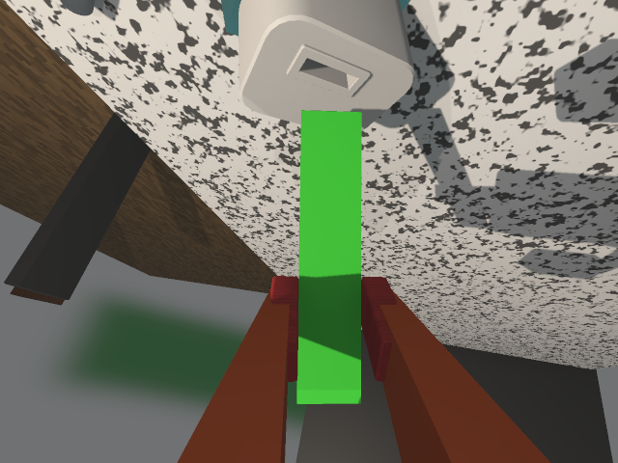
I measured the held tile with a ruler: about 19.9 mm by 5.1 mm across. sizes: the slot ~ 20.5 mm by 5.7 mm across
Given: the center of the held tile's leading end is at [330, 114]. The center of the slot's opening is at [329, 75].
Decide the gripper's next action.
Swing the held tile's rear end 7° to the right and 12° nearer to the camera, pivoting on its tip. Turn it 27° clockwise, as seen from its rear end. Move the held tile 0.11 cm to the right and 0.13 cm nearer to the camera. Then push it straight in.
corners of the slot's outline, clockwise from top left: [307, 58], [358, 78], [348, 89], [299, 71]
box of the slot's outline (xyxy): [299, 58, 358, 89]
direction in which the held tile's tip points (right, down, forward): [0.01, -1.00, 0.06]
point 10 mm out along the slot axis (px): [332, 99]
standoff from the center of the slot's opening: 1.47 cm
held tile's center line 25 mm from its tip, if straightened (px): [338, 181]
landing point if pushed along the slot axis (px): [326, 78]
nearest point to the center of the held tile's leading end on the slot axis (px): [333, 111]
